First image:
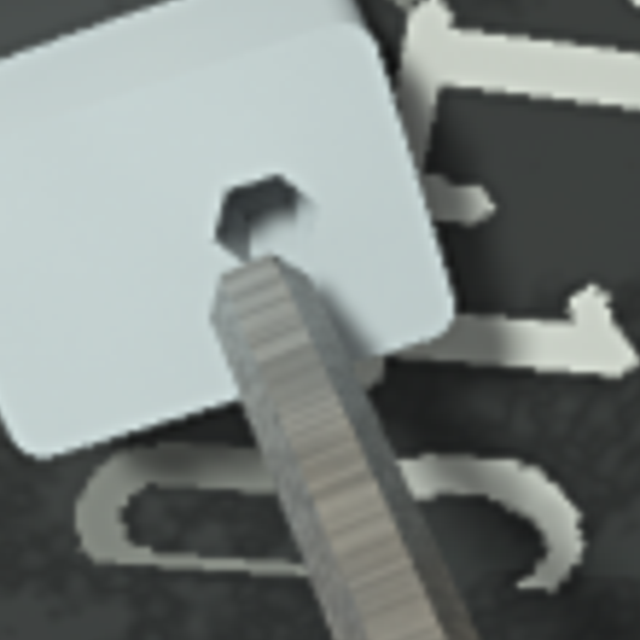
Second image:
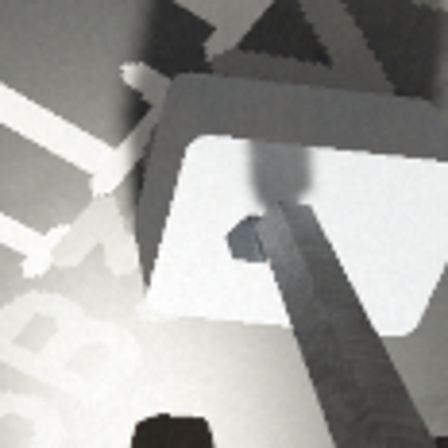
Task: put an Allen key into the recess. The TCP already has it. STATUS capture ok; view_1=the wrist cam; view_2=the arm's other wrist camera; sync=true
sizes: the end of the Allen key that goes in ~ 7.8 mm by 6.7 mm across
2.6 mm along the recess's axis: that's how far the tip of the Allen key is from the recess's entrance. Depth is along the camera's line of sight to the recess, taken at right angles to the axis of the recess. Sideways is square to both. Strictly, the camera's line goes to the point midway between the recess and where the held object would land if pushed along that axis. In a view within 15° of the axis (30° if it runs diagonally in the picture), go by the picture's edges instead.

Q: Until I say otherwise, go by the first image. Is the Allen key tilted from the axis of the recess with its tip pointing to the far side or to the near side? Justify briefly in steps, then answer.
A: Tip at (257, 292)
30 mm back along its center line: (390, 603)
If it were straight, that would be at (300, 550)
The difference has a component of 78.1 px to the far side
At about 13.28 px/mm, that's 78.1 / 13.28 = 5.9 mm
Its rear end leans asin(5.9 / 30) = 11° that way, so its tip points to the near side
Answer: near side
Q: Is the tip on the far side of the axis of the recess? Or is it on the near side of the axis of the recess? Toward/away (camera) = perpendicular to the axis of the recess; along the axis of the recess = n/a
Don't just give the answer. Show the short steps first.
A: The first image: tip at (257, 292), recess at (266, 223)
The second image: tip at (287, 228), recess at (256, 239)
Let g be the gap along the axis, d the offset away from the first image's camera, and s the offset to the right in the first image
s ≈ -1.5 mm
In the first image it looks 4.8 mm out along the axis: 0.46 g + 0.89 d + 0.01 s = 4.8
In the second image it looks -0.1 mm out along the axis: 0.62 g - 0.61 d - 0.49 s = -0.1
Solving: g = 2.6 mm, d = 4.0 mm
Answer: far side
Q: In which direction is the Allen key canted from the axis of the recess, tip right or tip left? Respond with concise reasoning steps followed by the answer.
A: Tip at (257, 292)
30 mm back along its center line: (390, 603)
If it were straight, that would be at (300, 550)
The difference has a component of 81.5 px right
At about 17.26 px/mm, that's 81.5 / 17.26 = 4.7 mm
Its rear end leans asin(4.7 / 30) = 9° that way, so its tip points left
Answer: left
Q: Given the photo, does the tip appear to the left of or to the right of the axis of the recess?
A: left
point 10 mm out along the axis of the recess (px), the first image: (279, 290)
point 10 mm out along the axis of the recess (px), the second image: (274, 290)
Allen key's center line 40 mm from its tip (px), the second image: (364, 405)
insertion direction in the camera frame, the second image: [0.01, -0.56, 0.83]
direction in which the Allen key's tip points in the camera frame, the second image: [0.11, -0.35, 0.93]
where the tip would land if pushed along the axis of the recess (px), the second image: (282, 215)
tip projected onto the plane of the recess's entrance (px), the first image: (254, 275)
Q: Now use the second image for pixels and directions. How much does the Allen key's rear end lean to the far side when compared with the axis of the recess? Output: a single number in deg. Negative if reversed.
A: -15
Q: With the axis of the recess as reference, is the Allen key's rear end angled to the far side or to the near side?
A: near side
